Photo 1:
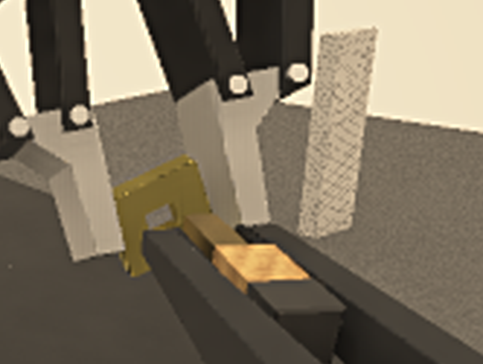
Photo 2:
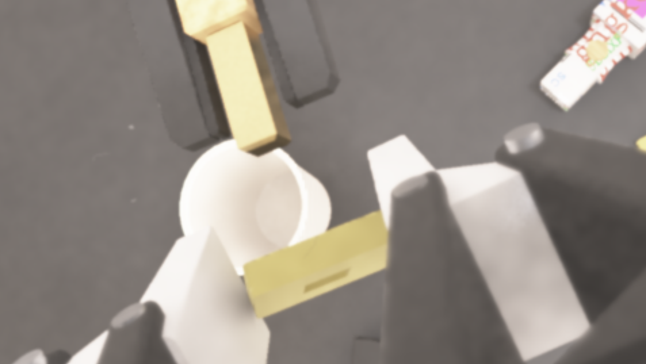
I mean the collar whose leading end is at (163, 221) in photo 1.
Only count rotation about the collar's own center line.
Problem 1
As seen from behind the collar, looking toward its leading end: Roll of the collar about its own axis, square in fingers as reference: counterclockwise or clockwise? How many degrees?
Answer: Clockwise, 17 deg
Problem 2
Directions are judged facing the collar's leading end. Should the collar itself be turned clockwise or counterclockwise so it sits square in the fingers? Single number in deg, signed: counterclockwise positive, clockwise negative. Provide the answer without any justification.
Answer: -17
